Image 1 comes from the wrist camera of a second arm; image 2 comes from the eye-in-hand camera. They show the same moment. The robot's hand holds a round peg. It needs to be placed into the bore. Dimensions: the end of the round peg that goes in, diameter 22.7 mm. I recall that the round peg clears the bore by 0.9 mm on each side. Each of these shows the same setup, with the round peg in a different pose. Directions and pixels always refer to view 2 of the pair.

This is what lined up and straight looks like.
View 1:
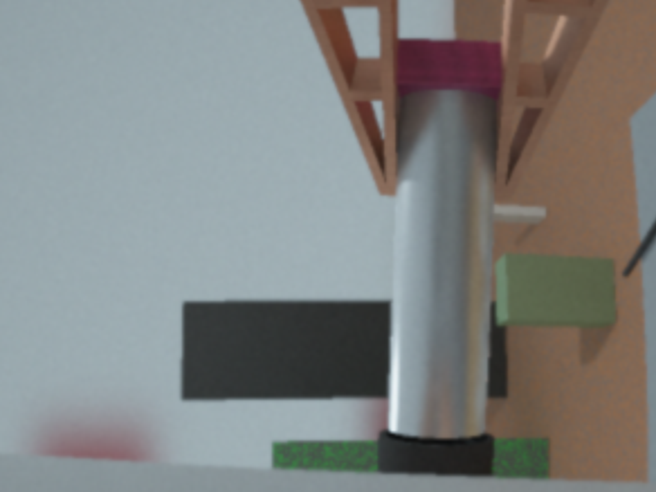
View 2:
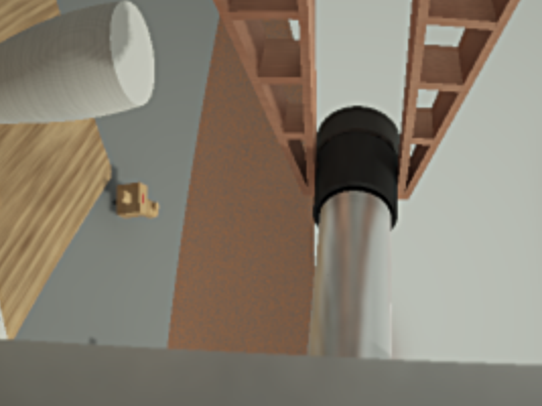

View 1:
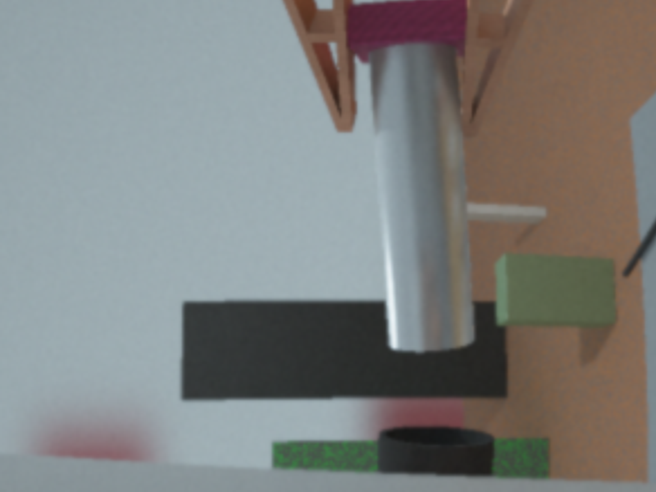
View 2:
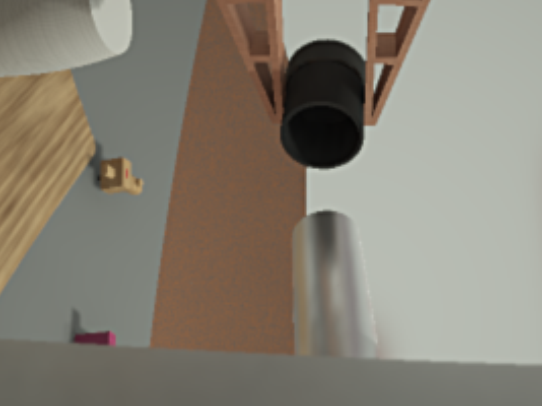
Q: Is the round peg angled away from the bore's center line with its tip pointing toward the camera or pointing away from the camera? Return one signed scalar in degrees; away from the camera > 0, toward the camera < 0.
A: 10
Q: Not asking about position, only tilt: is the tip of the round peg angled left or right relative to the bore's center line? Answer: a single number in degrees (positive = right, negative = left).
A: -5
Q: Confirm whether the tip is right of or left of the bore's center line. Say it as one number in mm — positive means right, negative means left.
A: 4
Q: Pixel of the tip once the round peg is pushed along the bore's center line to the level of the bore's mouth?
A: x=328, y=198
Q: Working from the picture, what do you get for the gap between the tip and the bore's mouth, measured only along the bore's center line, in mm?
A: 21

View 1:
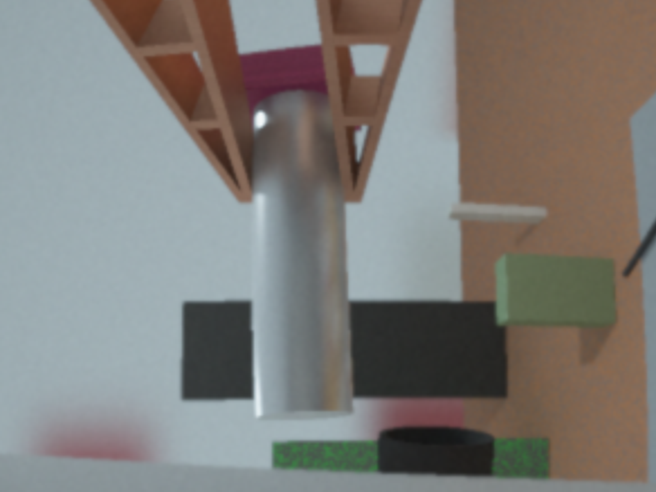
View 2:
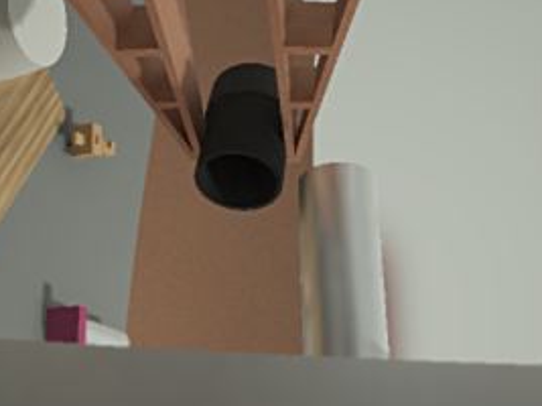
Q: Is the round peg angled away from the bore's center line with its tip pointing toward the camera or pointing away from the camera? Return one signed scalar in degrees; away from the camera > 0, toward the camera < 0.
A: -13
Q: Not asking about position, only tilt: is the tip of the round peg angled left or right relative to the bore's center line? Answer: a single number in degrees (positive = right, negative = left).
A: -7
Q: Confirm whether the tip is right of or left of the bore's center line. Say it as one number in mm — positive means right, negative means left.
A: 29
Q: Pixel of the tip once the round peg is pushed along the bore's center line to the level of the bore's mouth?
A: x=337, y=171
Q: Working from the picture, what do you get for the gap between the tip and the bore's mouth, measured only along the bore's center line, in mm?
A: 4
